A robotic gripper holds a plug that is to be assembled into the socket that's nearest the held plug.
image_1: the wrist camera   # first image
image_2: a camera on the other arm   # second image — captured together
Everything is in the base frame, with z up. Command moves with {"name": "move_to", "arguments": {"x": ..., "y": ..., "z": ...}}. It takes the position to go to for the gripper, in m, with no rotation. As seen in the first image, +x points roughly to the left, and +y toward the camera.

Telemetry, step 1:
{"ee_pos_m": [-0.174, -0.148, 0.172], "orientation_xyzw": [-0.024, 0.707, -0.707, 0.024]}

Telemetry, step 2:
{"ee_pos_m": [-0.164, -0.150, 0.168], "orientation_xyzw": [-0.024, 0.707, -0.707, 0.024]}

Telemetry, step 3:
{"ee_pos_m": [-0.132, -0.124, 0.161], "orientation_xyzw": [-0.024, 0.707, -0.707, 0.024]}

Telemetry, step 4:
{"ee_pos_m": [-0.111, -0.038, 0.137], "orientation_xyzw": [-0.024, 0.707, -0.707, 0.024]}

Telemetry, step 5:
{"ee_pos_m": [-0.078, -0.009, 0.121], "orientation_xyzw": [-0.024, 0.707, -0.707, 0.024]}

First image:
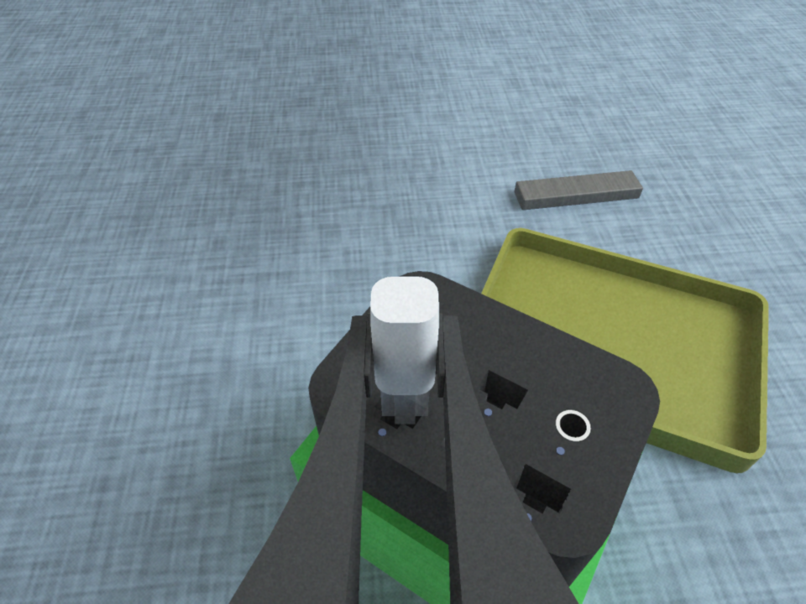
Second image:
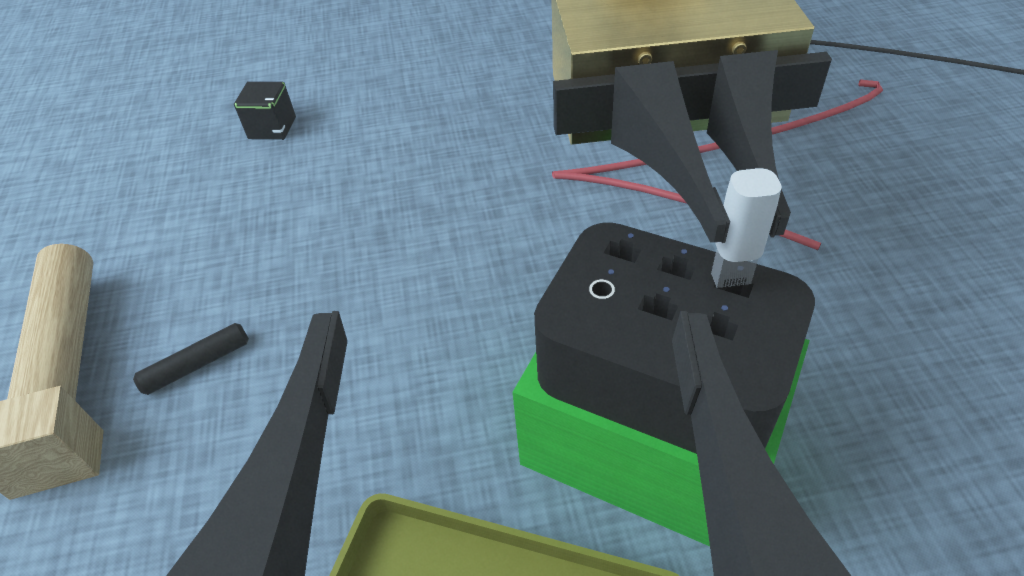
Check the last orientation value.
[-0.024, 0.707, -0.707, 0.024]

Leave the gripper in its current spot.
{"name": "move_to", "arguments": {"x": -0.078, "y": -0.009, "z": 0.121}}

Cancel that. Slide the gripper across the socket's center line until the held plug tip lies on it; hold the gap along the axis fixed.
{"name": "move_to", "arguments": {"x": -0.077, "y": -0.010, "z": 0.121}}

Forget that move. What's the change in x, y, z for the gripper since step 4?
[0.033, 0.029, -0.016]
